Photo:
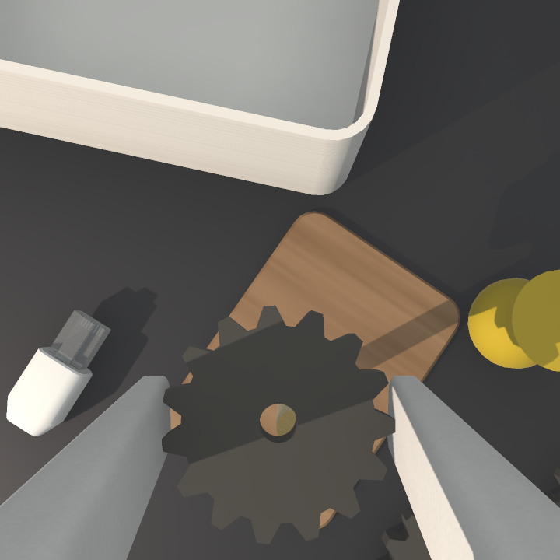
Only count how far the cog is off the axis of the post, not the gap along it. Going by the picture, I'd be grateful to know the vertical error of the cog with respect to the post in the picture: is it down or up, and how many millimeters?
Up, 2.7 mm
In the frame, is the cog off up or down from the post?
up
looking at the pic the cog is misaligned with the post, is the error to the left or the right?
to the left
